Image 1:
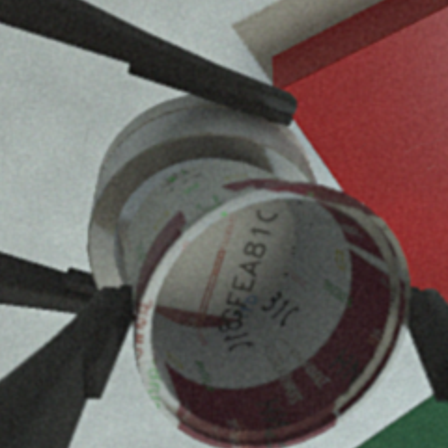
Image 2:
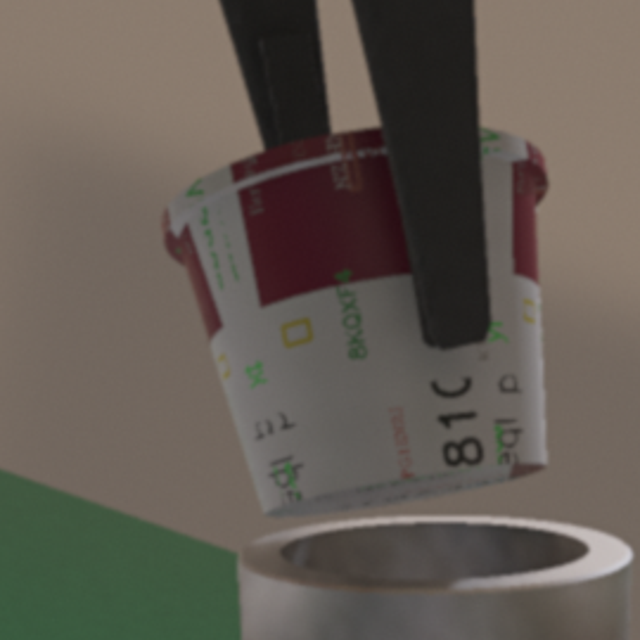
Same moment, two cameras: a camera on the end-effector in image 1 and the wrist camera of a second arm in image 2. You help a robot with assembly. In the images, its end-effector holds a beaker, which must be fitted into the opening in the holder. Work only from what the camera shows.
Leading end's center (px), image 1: [214, 248]
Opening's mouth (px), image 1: [210, 248]
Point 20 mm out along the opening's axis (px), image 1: [215, 302]
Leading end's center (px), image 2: [405, 491]
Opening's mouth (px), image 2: [435, 547]
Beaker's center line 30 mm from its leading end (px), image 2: [359, 226]
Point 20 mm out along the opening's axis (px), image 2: [433, 369]
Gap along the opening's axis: 7 mm
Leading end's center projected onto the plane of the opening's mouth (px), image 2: [406, 548]
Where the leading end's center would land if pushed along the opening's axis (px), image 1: [213, 232]
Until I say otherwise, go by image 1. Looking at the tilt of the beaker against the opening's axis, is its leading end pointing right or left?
Left
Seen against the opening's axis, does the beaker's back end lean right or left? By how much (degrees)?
Right, 15°
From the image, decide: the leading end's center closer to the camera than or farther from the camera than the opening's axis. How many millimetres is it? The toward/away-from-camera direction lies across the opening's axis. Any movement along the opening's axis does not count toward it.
Closer, 3 mm
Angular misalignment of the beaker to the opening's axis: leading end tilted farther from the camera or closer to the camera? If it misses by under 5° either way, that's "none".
none
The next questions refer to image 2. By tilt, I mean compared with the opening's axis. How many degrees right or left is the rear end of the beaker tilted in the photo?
9° left.
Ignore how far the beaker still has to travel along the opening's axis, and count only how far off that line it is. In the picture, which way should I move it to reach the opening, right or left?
right
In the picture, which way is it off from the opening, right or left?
left
